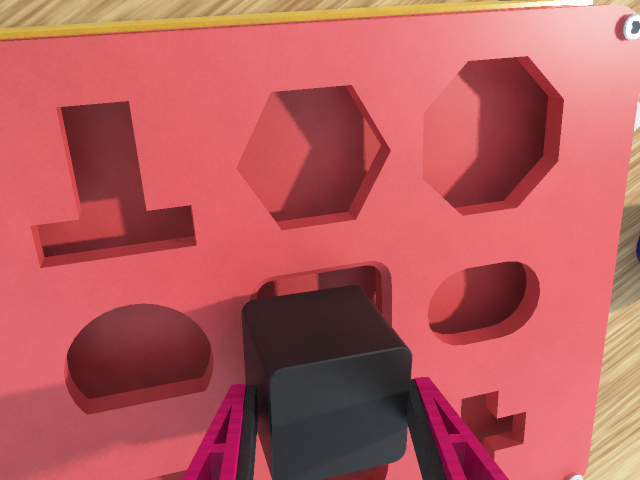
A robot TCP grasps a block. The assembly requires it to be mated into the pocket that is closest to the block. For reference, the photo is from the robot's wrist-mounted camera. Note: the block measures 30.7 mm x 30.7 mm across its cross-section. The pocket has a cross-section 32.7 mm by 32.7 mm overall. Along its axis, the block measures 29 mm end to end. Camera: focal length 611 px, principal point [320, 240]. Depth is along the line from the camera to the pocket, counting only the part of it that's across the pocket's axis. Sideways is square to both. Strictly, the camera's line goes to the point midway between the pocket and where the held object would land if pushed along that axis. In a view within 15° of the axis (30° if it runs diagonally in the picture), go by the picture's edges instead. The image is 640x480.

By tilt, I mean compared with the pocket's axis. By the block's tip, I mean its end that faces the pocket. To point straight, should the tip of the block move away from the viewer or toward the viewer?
away
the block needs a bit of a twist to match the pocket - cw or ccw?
ccw
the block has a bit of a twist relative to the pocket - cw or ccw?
cw
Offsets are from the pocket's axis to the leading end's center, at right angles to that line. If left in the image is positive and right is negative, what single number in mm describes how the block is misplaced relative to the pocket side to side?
+6.0 mm
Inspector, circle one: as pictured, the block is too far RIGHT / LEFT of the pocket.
Left
